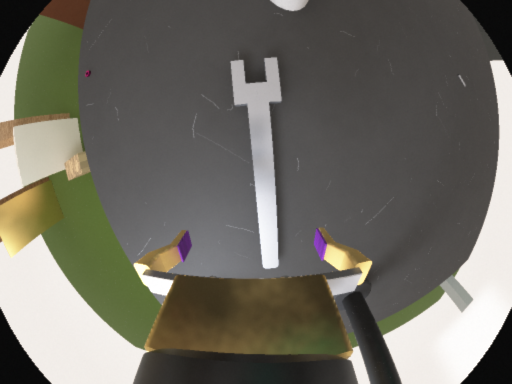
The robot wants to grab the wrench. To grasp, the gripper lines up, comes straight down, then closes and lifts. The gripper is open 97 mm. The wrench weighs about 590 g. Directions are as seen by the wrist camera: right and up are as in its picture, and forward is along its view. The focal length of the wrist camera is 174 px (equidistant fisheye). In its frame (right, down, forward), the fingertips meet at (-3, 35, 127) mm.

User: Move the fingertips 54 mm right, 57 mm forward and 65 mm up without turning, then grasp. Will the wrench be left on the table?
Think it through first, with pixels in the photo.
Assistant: Open fingertips: (257, 164) and (341, 164)
Their height above the table: 5 mm
Way in: a finger hits the wrench at (257, 159).
Answer: Yes
